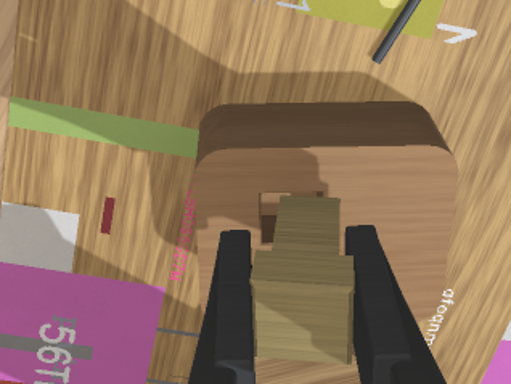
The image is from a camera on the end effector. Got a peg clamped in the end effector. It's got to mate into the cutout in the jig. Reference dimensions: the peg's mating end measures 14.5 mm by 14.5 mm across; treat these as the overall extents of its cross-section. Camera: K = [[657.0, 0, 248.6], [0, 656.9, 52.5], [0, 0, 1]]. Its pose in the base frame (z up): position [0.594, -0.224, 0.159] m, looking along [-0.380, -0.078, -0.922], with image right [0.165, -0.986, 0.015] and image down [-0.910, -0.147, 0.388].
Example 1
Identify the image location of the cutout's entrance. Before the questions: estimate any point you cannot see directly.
[291, 219]
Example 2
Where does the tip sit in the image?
[310, 221]
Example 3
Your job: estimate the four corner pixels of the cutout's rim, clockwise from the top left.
[260, 194], [322, 193], [320, 243], [261, 244]
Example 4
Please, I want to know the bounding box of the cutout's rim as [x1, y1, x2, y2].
[260, 193, 322, 244]
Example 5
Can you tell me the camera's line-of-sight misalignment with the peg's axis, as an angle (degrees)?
37
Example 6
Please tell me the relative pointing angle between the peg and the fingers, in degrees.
9
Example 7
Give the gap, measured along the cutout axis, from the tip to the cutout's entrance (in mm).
3
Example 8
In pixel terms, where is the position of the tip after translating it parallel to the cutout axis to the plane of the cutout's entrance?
[309, 214]
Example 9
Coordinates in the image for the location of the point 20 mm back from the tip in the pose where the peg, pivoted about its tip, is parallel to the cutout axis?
[319, 278]
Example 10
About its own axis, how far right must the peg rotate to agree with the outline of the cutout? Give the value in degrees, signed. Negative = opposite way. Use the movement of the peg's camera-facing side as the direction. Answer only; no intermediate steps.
2
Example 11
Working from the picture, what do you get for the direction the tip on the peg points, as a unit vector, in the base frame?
[0.03, -0.15, -0.99]
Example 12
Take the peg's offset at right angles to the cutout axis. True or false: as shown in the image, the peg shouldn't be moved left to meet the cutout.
False
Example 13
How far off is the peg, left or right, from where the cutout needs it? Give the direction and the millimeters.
5 mm right
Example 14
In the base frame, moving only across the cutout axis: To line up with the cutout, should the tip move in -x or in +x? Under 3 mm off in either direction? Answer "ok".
ok
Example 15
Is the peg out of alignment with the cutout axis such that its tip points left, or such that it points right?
right
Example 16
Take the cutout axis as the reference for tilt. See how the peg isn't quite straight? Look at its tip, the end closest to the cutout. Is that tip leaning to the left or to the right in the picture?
Right
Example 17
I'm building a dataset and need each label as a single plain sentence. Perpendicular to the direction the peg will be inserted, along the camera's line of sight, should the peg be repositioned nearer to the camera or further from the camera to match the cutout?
It should be repositioned further from the camera.
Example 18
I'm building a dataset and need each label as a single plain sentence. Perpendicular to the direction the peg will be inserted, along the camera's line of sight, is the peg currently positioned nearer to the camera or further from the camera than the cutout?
It is positioned nearer to the camera.
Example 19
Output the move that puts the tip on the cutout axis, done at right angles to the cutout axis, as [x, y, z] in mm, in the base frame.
[-2.1, 4.1, 0.0]
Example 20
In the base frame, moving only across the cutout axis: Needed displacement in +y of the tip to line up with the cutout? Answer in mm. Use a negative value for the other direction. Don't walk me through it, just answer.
4
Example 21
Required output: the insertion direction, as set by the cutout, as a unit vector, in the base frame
[0.00, 0.00, -1.00]
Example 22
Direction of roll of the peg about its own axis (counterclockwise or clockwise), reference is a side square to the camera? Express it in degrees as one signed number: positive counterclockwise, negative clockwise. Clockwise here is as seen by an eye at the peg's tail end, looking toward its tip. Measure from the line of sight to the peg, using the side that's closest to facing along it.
4
